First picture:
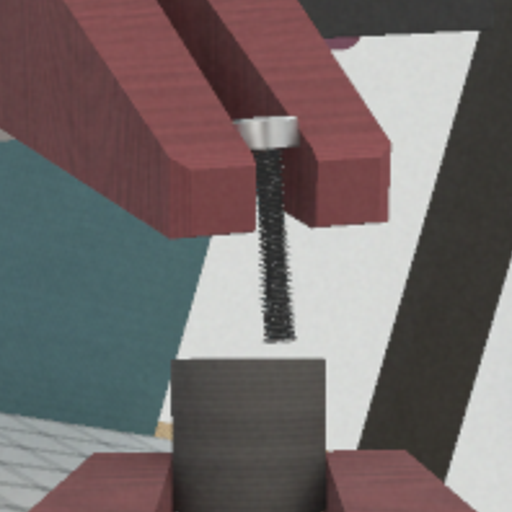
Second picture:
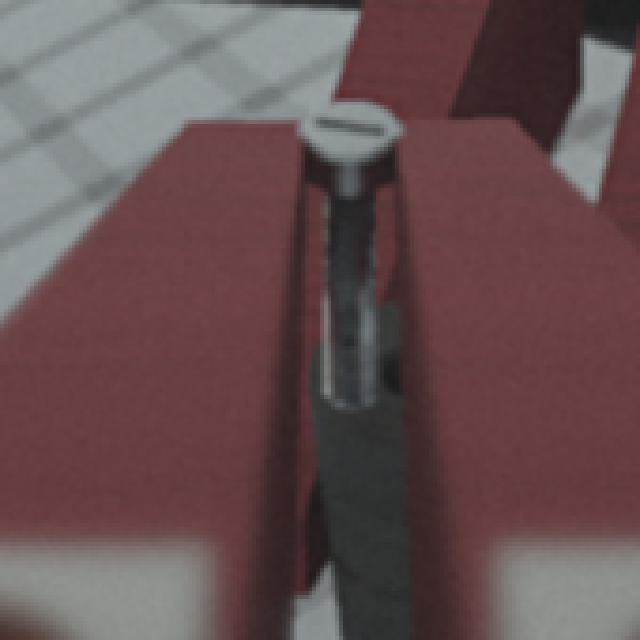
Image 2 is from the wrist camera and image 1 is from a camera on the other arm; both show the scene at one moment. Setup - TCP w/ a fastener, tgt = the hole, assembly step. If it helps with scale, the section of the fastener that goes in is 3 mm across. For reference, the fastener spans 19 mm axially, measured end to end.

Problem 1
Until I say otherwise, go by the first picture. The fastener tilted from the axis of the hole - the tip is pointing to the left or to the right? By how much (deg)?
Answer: Right, 3.4 deg
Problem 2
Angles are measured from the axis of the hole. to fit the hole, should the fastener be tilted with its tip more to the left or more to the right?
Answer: left
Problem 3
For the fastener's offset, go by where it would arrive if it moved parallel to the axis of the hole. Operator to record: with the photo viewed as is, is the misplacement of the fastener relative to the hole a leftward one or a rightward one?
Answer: Rightward
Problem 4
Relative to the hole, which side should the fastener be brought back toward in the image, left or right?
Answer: Left
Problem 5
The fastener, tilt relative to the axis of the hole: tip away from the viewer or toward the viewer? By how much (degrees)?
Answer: Away, 4.8 deg
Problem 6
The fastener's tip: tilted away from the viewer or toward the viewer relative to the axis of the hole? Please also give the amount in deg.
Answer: Away, 4.8 deg
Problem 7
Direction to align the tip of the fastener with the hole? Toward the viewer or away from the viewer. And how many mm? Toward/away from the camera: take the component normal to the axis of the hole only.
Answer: Toward, 4 mm
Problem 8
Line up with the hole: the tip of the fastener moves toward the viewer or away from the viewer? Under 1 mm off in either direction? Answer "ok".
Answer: Toward
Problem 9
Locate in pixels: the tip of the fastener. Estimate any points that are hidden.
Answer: (280, 341)
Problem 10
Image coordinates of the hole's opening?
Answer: (247, 358)
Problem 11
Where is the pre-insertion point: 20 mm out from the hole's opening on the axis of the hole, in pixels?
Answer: (245, 112)
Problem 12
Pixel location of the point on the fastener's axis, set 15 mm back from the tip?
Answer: (267, 161)
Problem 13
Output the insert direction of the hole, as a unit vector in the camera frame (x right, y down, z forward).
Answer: [0.01, 1.00, -0.02]
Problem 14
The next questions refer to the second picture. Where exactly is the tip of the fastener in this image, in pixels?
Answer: (351, 394)
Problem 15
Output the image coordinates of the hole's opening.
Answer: (413, 370)
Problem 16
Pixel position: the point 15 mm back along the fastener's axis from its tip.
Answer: (350, 180)
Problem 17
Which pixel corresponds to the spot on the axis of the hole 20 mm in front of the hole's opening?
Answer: (387, 99)
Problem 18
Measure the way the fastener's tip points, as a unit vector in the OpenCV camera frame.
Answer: [0.01, 0.89, 0.45]
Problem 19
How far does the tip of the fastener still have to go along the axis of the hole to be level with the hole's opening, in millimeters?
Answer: 1 mm
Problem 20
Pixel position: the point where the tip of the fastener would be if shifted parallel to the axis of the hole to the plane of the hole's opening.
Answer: (353, 411)
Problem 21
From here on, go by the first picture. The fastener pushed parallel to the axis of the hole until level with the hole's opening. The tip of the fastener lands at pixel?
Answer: (280, 357)
